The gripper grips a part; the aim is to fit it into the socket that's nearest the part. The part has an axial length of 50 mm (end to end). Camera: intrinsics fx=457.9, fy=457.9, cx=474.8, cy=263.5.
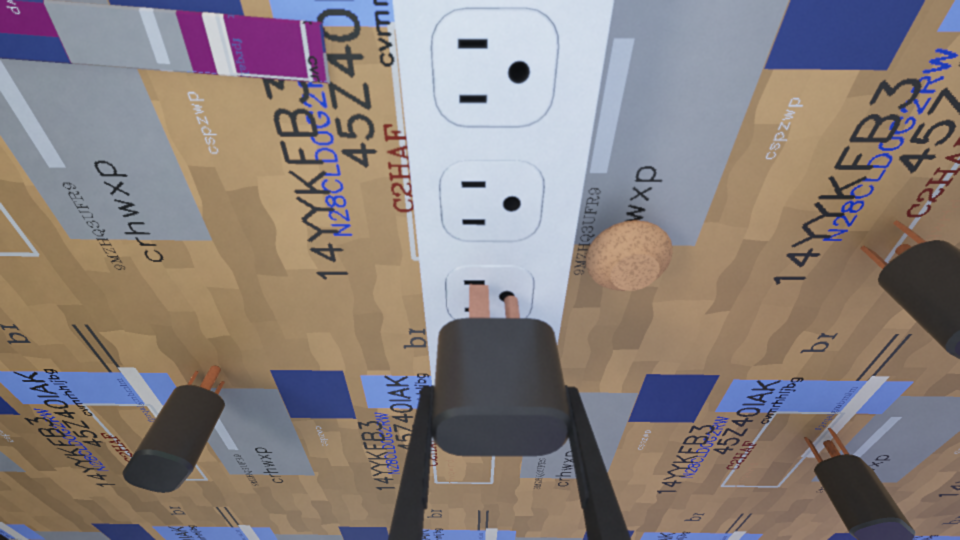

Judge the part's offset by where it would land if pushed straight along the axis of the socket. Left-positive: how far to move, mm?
1 mm
